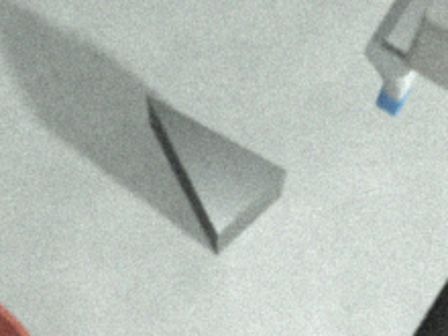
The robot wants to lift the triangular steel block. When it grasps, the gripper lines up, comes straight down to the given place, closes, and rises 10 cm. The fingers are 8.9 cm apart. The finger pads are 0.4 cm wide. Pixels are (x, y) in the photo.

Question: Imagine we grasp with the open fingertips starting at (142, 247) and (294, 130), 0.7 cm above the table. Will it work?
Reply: Yes.
